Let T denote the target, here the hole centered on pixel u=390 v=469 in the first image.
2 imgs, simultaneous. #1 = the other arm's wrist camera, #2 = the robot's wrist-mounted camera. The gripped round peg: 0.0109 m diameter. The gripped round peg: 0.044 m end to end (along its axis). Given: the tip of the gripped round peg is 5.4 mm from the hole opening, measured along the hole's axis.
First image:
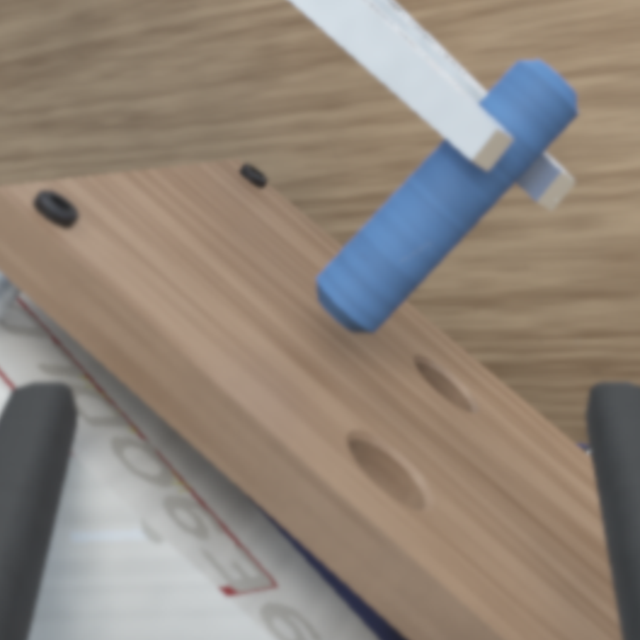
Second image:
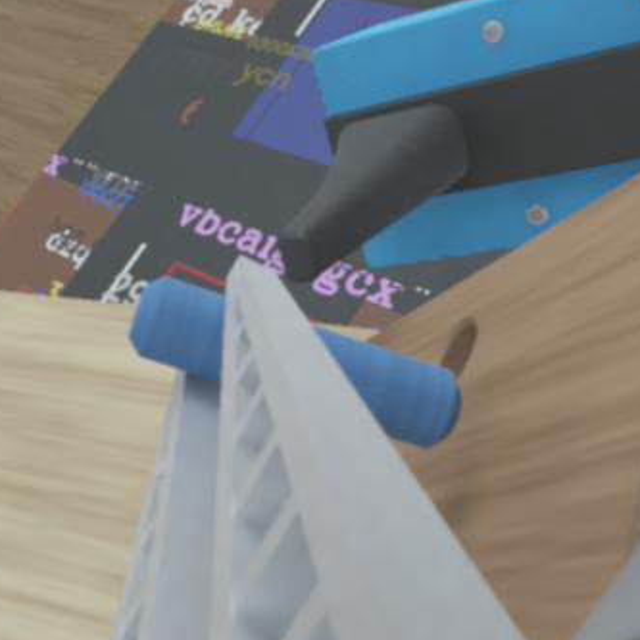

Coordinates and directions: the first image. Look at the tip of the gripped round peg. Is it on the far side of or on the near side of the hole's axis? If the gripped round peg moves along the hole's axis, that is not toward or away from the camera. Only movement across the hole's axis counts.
Far side

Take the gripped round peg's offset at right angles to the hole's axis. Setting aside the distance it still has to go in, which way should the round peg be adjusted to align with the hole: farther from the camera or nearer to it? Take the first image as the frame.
Nearer

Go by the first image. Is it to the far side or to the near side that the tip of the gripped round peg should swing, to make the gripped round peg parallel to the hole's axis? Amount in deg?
Far side, 7°

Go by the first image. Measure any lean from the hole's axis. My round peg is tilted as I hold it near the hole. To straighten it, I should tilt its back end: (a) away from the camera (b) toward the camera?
b
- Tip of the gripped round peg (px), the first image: (336, 314)
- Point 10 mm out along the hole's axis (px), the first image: (442, 407)
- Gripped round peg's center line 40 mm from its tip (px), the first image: (538, 97)
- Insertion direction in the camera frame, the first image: [-0.61, 0.78, 0.16]
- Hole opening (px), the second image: (452, 356)
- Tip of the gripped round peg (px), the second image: (449, 413)
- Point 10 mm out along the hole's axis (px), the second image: (396, 327)
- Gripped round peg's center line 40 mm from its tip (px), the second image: (163, 320)
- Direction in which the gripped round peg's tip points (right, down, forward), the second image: [0.94, 0.31, 0.10]
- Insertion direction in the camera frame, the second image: [0.89, 0.45, 0.11]
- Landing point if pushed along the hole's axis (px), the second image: (484, 430)
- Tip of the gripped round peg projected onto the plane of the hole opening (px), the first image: (312, 344)
